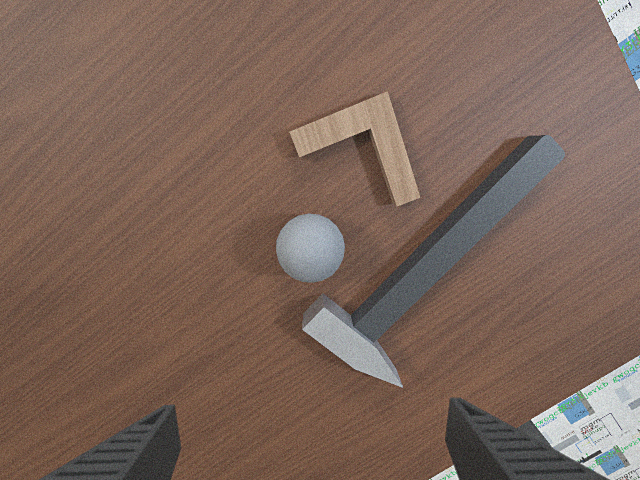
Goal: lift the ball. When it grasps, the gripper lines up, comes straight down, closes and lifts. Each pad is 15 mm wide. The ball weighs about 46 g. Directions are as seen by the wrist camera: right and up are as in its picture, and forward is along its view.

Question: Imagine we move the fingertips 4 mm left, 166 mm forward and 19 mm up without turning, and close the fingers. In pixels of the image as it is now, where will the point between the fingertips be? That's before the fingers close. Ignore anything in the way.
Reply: (312, 282)

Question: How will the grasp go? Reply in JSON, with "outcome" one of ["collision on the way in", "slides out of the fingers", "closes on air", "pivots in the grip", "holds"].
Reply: {"outcome": "slides out of the fingers"}
